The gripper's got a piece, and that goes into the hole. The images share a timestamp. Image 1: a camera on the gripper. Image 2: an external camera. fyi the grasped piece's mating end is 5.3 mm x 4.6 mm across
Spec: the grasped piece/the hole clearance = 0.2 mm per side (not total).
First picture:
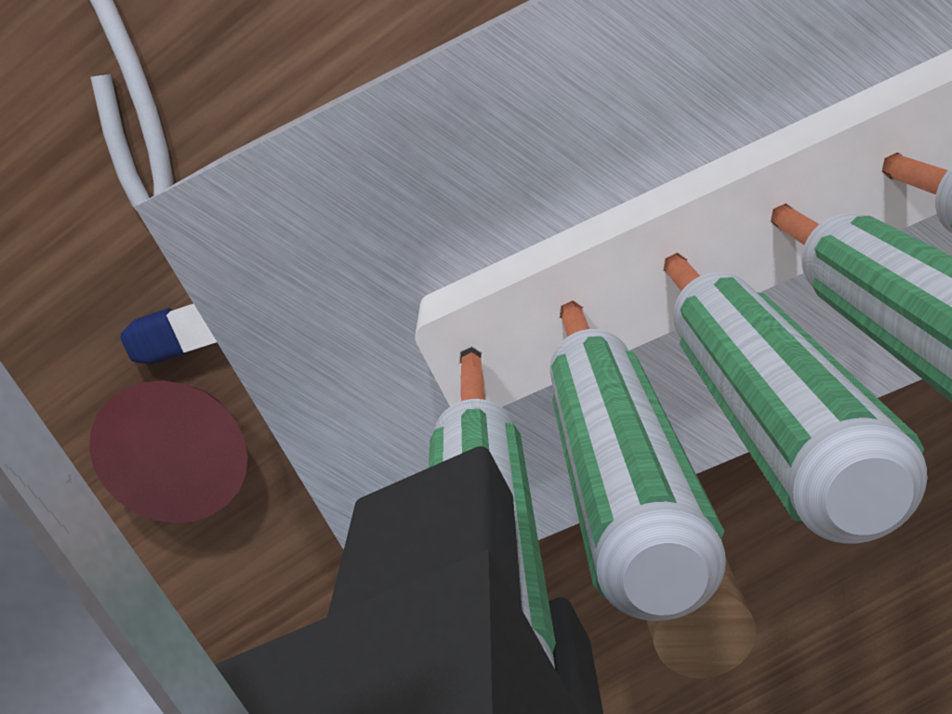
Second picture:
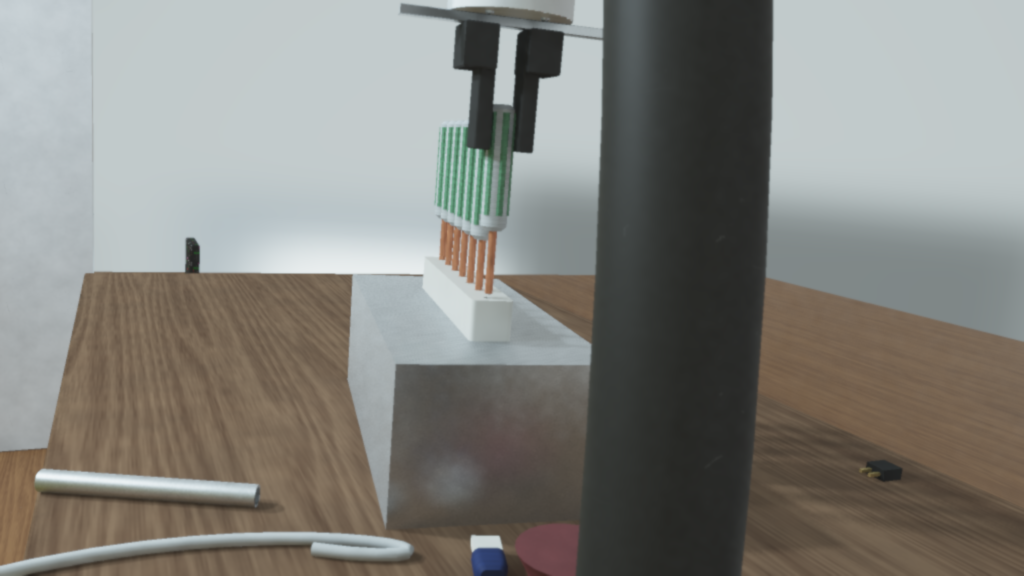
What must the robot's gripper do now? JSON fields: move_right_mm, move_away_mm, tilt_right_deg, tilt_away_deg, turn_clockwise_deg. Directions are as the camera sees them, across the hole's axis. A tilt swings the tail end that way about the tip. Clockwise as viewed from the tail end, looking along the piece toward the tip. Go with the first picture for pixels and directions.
{"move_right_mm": 0.0, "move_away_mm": 0.0, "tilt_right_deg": -1, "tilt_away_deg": 0, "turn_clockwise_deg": 0}
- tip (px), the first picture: (471, 362)
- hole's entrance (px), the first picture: (470, 358)
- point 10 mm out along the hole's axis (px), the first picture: (471, 373)
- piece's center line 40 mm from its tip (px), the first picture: (474, 430)
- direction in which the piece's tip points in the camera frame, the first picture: [-0.02, -0.33, 0.94]
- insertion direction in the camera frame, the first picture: [-0.01, -0.34, 0.94]
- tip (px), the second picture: (488, 293)
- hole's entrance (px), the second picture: (488, 297)
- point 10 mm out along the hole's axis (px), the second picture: (489, 282)
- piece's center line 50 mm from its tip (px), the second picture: (494, 215)
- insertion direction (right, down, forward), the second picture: [-0.08, 0.98, 0.17]
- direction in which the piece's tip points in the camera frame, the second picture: [-0.08, 0.99, 0.15]
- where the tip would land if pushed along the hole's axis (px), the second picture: (488, 297)
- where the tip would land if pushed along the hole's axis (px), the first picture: (471, 358)
